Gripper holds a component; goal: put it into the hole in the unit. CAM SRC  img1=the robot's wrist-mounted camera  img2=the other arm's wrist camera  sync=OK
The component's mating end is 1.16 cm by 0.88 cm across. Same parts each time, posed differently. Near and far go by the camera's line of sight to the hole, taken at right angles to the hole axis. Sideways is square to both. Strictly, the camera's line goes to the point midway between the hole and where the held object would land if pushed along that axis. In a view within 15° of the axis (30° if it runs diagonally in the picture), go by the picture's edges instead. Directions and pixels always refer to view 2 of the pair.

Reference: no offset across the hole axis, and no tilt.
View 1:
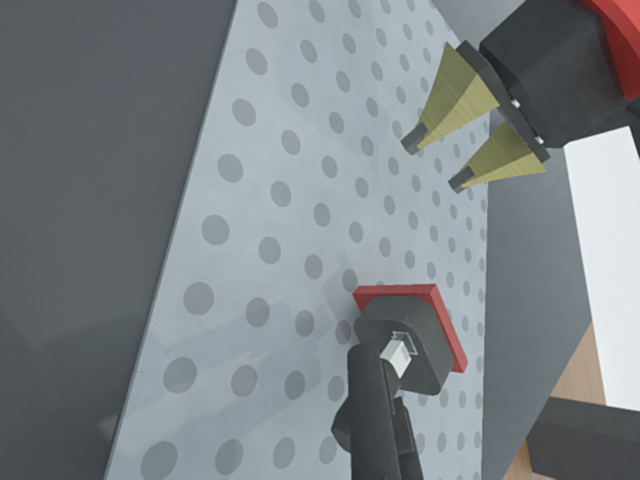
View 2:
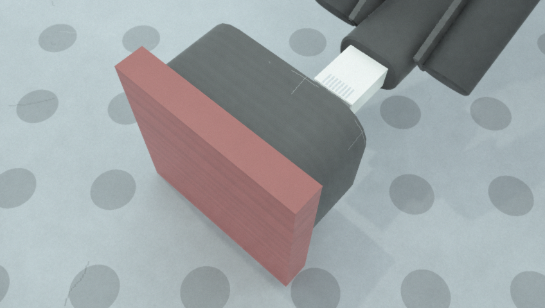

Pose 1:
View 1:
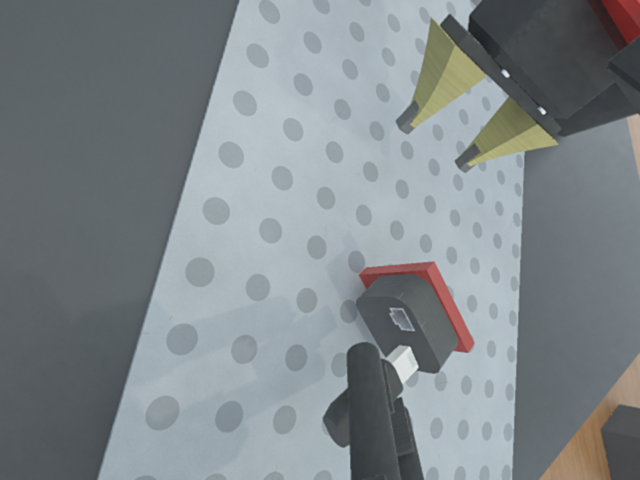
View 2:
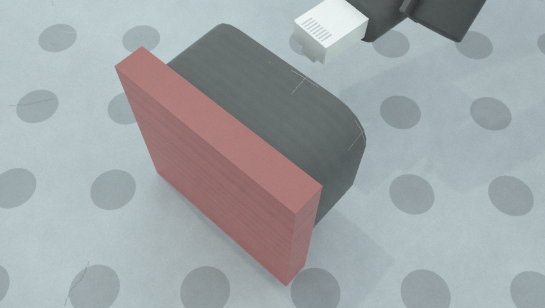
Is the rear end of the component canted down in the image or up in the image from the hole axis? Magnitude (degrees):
down, 7°

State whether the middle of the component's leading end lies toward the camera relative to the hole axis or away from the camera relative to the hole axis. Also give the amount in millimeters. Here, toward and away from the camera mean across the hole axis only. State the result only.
away, 1 mm

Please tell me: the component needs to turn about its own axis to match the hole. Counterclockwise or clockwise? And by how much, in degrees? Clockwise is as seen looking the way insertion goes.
clockwise, 1°
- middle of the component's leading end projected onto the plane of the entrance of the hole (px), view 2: x=278, y=69

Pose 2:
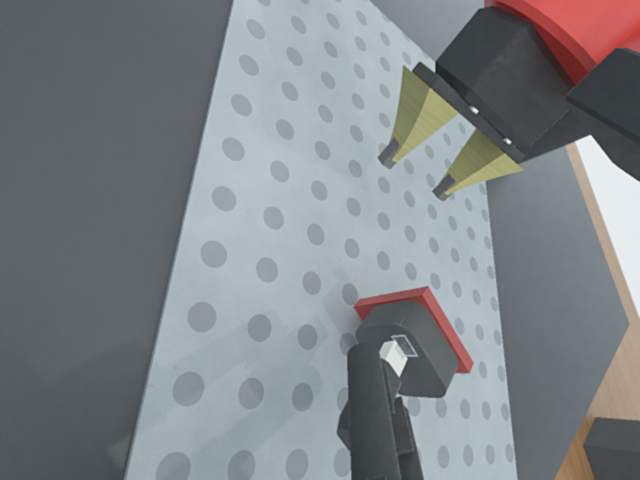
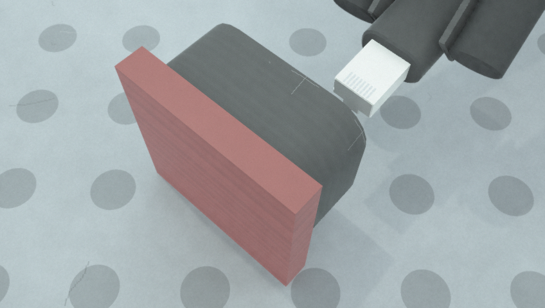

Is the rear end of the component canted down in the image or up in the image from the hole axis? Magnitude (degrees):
up, 2°

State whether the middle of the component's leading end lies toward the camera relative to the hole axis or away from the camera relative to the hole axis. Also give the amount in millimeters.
toward, 2 mm

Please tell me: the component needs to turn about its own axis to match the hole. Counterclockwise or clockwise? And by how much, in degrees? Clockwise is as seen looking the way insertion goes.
clockwise, 2°
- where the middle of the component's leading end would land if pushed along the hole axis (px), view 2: x=332, y=117
